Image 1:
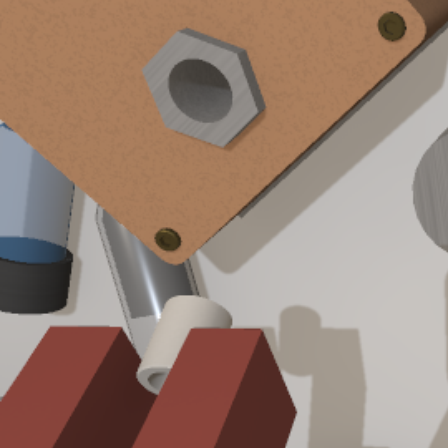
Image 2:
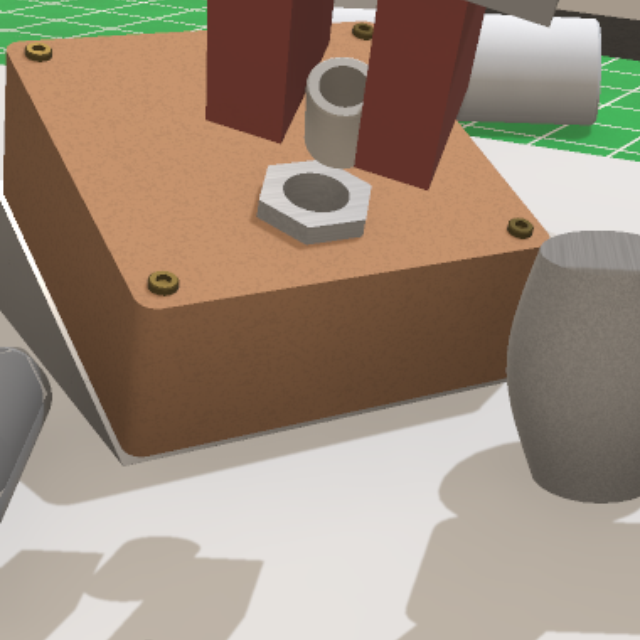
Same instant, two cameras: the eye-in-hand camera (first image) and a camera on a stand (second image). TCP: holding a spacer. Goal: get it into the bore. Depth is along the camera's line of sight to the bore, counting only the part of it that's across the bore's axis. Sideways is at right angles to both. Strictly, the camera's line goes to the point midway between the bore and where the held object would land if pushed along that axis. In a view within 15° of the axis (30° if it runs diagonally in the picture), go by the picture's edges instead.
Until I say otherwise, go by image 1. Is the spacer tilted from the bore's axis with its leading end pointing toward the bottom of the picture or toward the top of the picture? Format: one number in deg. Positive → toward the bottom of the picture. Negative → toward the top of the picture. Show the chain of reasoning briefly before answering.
Leading end at (199, 314)
10 mm back along its center line: (181, 361)
If it were straight, that would be at (171, 343)
The difference has a component of 22.3 px toward the bottom of the picture
At about 6.26 px/mm, that's 22.3 / 6.26 = 3.6 mm
Its rear end leans asin(3.6 / 10) = 21° that way, so its leading end points toward the top of the picture
So: -21

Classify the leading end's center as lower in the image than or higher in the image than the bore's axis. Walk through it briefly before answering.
Leading end at (199, 314), bore at (200, 91)
Gap along the axis ≈ 33.6 mm
Pushed straight in, it lands at (272, 239)
Its miss has a component of 161.8 px toward the bottom of the picture
Scale that way ≈ 5.34 px/mm
Offset = 161.8 / 5.34 = 30.3 mm
So: Lower

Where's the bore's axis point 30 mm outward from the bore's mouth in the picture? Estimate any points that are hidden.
(114, 134)

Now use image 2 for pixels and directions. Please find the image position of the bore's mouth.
(316, 192)

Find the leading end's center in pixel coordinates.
(340, 138)

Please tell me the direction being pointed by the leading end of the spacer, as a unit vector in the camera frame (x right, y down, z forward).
[-0.20, 0.47, 0.86]

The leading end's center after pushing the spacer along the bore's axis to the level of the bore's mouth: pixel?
(311, 302)
